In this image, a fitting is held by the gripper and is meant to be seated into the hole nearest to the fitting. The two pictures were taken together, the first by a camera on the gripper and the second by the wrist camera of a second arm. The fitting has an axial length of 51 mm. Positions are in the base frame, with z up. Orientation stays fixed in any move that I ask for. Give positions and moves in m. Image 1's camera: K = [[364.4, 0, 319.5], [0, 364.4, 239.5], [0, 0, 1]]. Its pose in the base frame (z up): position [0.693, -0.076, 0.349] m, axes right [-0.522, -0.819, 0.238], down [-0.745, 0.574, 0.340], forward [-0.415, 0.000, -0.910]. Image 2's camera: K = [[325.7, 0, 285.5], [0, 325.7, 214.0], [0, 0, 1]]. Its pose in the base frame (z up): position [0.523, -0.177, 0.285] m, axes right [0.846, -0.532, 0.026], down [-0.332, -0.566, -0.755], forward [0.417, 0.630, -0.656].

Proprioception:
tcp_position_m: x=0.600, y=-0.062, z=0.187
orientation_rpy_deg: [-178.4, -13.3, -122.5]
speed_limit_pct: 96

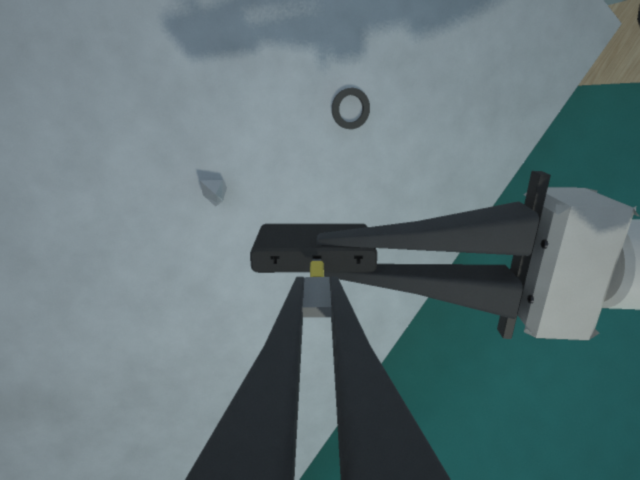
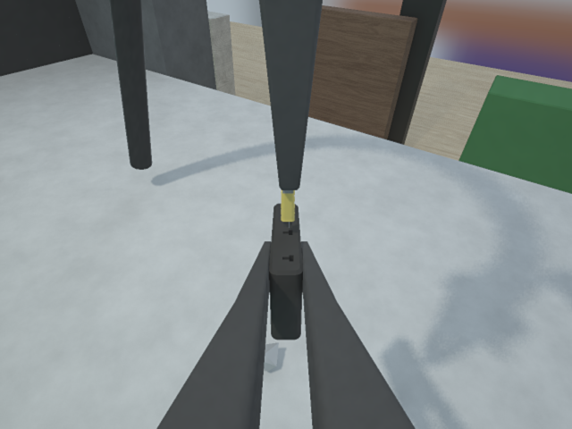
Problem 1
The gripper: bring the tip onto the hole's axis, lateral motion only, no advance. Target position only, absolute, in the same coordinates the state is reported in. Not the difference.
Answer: x=0.600, y=-0.062, z=0.187
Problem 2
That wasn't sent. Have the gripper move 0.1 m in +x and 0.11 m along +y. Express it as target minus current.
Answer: x=0.100, y=0.110, z=0.000
